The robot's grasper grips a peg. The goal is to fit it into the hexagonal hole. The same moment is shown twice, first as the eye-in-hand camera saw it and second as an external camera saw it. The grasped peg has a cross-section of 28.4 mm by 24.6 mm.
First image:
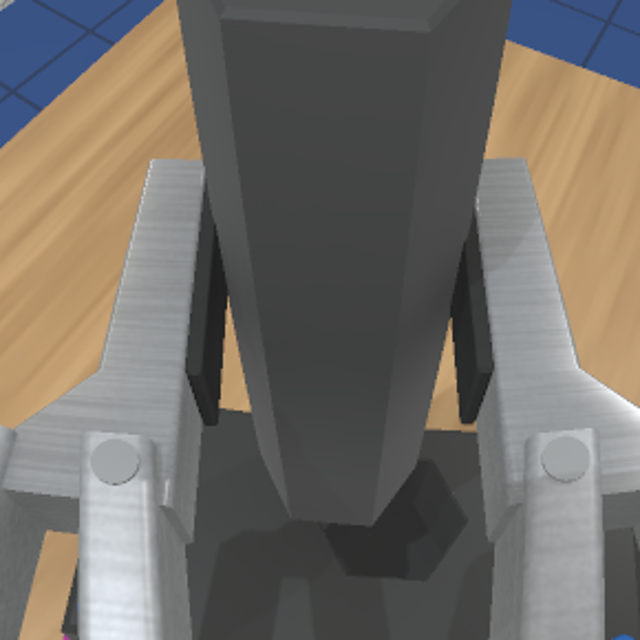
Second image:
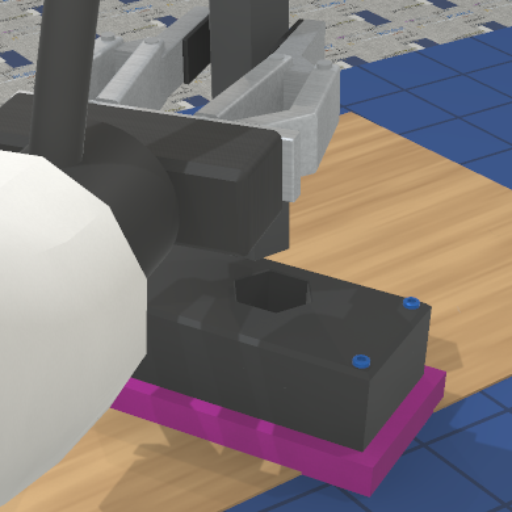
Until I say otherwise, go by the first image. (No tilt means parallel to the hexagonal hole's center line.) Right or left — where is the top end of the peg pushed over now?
It is pushed over to the left.
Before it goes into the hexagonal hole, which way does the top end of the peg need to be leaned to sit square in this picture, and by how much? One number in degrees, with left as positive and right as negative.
-2.2°
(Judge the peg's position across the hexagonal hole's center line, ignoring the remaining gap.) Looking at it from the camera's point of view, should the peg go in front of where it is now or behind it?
front
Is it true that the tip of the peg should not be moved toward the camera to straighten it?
No
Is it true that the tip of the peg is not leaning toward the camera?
Yes
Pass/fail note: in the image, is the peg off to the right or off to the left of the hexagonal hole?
Off to the left
